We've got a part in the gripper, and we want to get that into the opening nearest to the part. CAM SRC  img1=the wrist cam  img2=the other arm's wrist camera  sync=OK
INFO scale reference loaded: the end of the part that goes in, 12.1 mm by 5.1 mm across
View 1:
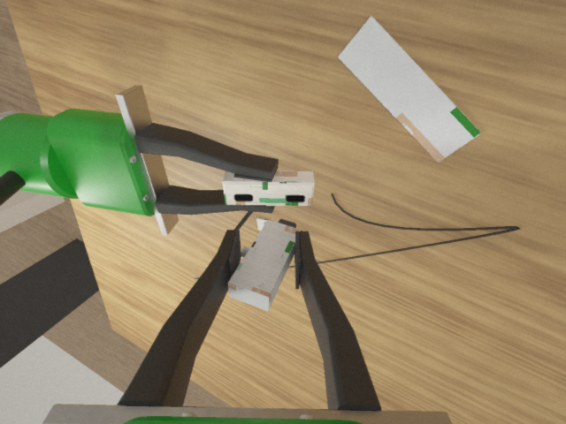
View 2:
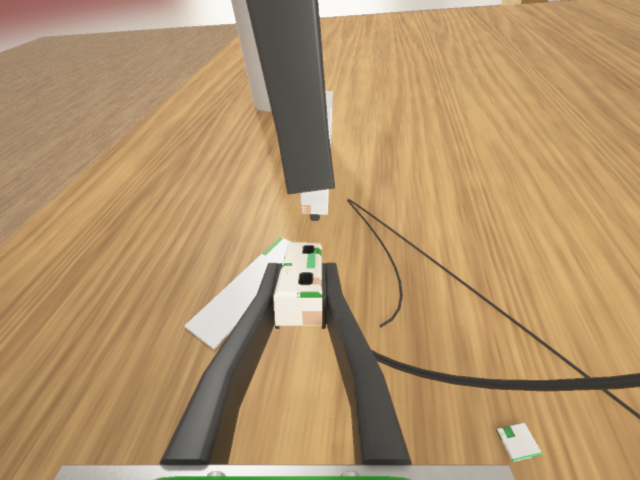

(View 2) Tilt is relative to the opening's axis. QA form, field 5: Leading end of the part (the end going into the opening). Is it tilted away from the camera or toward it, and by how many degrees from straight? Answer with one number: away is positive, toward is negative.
20°
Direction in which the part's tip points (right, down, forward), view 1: [0.35, -0.59, 0.72]
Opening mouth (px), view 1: [295, 198]
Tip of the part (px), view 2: [315, 214]
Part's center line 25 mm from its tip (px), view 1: [273, 250]
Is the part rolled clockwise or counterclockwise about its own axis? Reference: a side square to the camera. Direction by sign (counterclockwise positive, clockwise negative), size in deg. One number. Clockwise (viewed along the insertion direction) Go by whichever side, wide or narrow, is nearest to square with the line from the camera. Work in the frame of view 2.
-3
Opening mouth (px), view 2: [308, 249]
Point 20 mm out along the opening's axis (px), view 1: [296, 217]
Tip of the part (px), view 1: [288, 223]
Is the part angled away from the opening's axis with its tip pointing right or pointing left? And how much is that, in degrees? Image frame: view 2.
1° left
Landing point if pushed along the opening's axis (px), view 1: [288, 203]
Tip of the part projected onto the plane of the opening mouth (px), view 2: [315, 252]
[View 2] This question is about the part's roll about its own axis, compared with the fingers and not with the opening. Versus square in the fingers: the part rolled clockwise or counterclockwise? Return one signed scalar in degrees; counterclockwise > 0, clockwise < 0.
-3
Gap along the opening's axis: 21.6 mm
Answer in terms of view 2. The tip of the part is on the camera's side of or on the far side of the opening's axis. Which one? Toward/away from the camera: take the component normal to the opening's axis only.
Camera's side
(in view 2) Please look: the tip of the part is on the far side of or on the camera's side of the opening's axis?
Camera's side
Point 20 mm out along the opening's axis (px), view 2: [308, 214]
